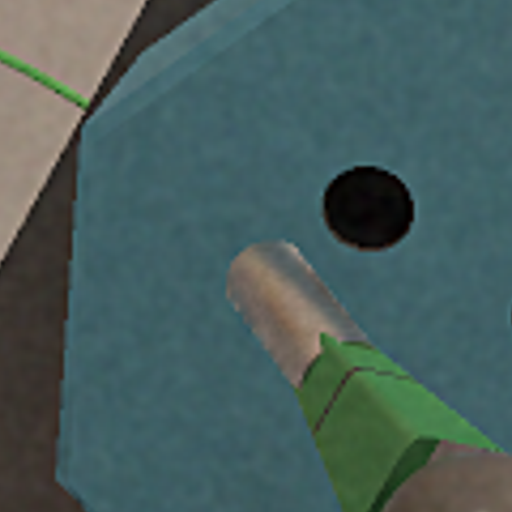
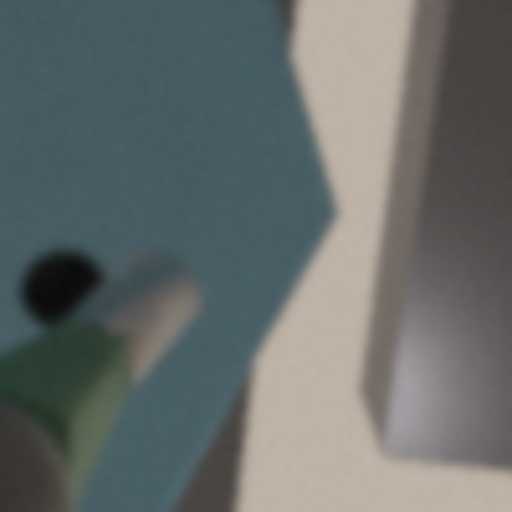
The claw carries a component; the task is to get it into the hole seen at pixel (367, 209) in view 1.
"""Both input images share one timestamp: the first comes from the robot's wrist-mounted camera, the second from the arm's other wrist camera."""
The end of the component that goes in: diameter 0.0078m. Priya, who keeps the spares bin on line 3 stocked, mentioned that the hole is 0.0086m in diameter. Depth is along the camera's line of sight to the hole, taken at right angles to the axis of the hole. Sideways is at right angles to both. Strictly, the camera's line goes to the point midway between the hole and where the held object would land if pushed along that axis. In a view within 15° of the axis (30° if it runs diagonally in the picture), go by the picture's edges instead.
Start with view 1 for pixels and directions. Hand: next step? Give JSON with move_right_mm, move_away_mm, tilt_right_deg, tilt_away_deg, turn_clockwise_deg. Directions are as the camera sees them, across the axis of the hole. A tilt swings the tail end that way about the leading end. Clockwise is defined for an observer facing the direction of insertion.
{"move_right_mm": 7.0, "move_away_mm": -4.3, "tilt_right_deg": -34, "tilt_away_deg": 1, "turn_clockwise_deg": 0}
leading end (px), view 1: x=263, y=274
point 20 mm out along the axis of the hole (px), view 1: x=339, y=291
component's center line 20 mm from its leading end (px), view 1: x=354, y=395
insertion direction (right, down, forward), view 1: [0.00, -0.37, 0.93]
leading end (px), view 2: x=161, y=287
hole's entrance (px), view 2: x=63, y=289
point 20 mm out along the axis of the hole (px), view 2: x=106, y=366
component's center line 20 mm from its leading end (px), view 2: x=77, y=376
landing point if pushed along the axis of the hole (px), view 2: x=128, y=241
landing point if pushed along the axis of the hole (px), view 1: x=287, y=220
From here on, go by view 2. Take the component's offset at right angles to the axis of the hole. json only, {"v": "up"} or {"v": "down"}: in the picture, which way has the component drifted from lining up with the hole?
{"v": "up"}
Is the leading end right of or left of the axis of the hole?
right
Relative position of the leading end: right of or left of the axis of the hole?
right
